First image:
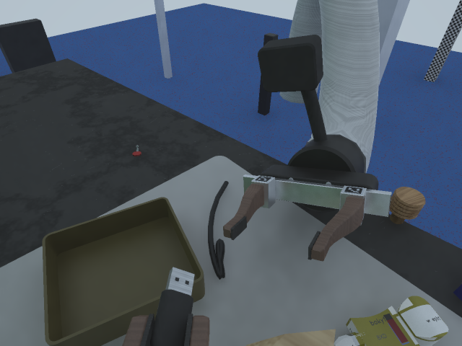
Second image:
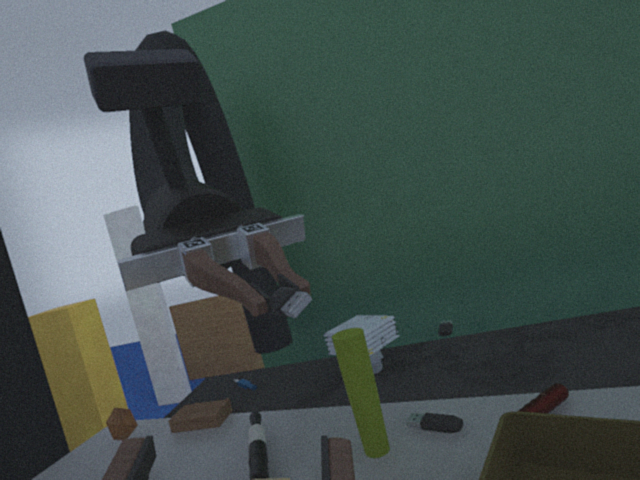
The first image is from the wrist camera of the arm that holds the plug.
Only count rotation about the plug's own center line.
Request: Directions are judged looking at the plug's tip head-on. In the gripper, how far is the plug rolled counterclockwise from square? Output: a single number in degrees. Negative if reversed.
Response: 29

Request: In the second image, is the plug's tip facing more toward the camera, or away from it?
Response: Toward

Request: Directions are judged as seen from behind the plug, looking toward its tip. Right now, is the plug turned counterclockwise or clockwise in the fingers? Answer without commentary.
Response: Clockwise

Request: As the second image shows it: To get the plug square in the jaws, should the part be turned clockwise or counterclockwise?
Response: Clockwise

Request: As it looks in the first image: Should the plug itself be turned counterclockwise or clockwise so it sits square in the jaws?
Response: Counterclockwise
